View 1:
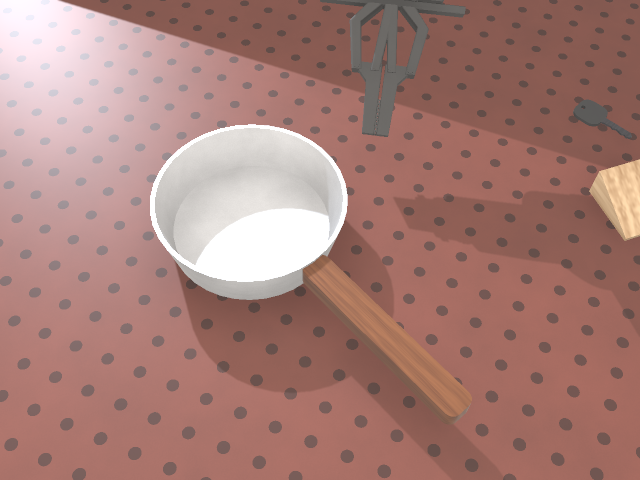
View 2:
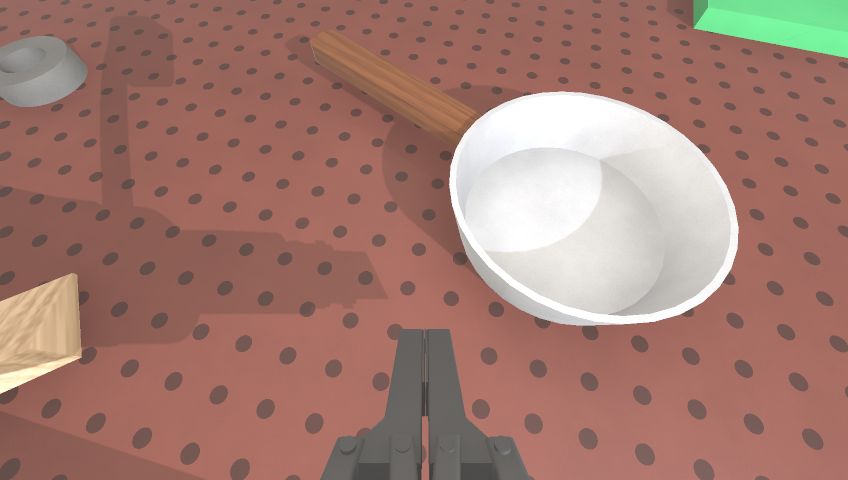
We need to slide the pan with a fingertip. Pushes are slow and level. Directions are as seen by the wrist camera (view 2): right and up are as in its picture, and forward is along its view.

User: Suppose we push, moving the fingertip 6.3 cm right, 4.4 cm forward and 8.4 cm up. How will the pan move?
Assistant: It slides, and turns clockwise by about 10° (seen from above).

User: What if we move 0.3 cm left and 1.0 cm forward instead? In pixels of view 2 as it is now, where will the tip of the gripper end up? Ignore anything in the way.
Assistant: (419, 338)
